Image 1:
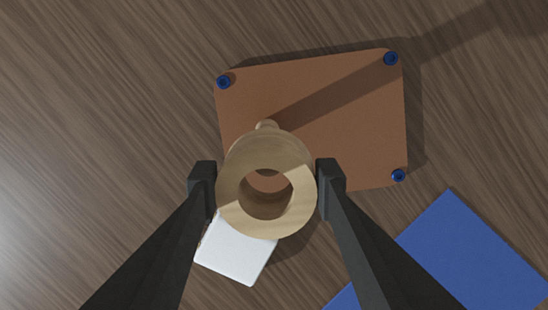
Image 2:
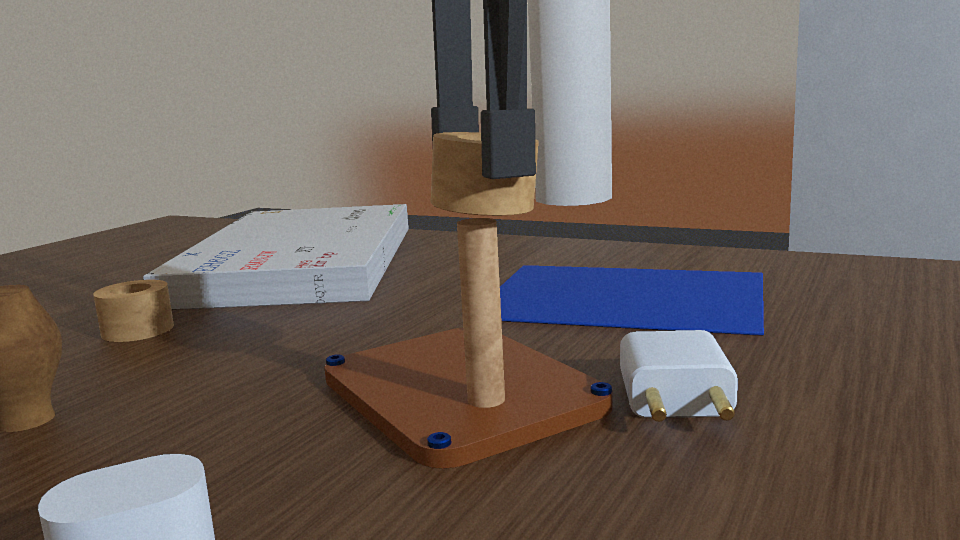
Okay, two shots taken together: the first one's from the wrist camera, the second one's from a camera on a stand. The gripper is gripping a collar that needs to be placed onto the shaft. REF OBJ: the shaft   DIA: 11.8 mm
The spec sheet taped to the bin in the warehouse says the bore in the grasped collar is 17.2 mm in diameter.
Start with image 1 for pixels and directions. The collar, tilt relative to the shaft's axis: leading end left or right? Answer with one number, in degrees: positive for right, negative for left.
3
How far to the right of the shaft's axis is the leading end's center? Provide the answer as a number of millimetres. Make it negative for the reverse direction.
0.1
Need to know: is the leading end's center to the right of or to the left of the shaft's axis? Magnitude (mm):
right, 0.1 mm
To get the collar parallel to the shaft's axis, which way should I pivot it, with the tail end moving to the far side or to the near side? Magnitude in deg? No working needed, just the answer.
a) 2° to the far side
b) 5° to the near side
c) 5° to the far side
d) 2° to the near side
b
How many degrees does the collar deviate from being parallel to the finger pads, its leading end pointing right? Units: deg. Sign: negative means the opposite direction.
3
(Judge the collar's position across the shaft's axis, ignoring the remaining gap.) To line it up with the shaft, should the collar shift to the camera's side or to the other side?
the camera's side
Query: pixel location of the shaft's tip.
(268, 160)
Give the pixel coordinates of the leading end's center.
(268, 170)
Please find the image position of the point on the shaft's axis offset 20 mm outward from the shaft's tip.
(268, 177)
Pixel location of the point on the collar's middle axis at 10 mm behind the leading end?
(267, 181)
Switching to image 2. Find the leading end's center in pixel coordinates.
(482, 205)
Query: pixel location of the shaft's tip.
(476, 221)
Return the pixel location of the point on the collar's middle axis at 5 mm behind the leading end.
(483, 188)
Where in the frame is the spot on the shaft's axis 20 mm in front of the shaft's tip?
(472, 154)
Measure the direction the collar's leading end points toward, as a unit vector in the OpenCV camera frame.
[-0.06, 0.96, 0.26]
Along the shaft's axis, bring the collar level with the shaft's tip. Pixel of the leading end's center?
(482, 220)
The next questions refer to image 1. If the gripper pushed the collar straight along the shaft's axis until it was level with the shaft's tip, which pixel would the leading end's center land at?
(268, 166)
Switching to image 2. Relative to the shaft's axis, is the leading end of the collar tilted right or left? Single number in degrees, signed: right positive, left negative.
-6
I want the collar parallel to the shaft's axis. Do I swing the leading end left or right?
right
